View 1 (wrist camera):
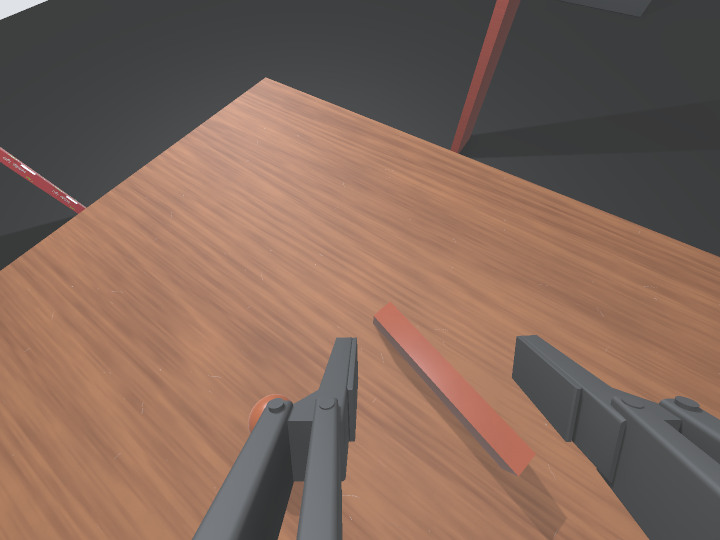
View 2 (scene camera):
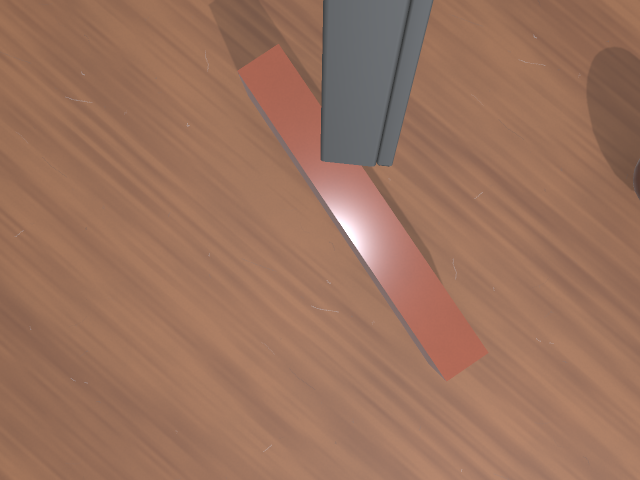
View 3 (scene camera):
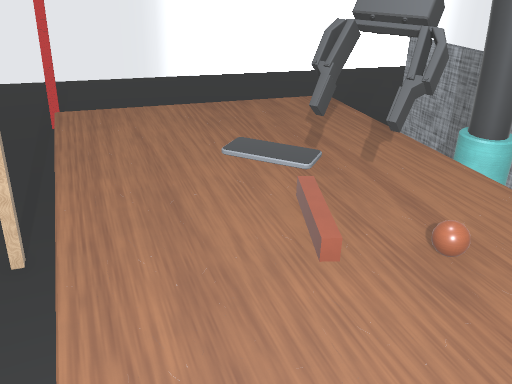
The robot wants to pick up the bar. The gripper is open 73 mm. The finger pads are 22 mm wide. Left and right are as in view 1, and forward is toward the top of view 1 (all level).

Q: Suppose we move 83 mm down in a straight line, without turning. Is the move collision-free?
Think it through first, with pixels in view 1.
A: Path of the gripper's tip: (434, 357) to (411, 375)
Height above the table: 130 mm to 47 mm
Nothing is in the way.
Answer: Yes.
